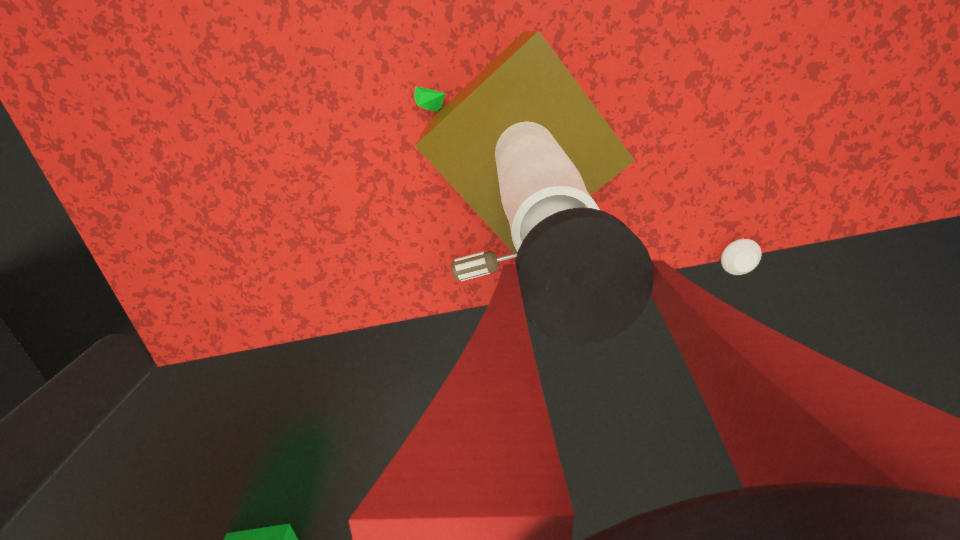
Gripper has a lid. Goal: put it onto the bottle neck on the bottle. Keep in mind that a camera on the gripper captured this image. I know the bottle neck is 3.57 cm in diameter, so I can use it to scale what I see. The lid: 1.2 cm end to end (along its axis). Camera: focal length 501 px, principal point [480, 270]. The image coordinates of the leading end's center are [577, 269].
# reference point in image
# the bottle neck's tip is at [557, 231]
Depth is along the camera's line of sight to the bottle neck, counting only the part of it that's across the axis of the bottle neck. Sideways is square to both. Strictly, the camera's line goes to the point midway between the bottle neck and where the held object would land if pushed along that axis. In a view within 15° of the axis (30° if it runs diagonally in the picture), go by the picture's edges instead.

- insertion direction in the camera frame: [0.00, -0.42, 0.91]
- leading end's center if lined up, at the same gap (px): [574, 272]
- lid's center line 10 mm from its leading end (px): [583, 280]
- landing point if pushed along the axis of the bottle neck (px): [560, 228]
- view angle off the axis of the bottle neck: 22.4 degrees
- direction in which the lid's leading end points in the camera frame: [0.01, -0.34, 0.94]

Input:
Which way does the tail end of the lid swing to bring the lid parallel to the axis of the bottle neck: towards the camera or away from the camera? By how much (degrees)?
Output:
away, 5.1 degrees

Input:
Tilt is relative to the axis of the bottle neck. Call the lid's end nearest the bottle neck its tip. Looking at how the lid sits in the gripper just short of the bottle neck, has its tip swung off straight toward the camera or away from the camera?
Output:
Its tip has swung 5.1° away from the camera.
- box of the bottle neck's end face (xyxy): [513, 188, 601, 270]
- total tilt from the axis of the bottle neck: 5.3 degrees
